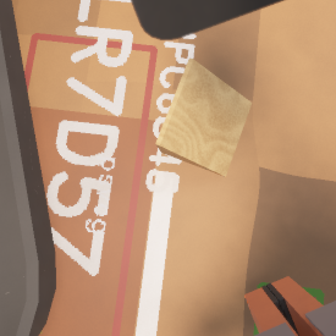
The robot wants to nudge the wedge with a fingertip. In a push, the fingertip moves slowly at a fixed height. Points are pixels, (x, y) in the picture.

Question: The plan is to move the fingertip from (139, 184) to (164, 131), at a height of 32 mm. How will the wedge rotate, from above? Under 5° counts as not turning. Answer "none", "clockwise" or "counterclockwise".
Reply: clockwise
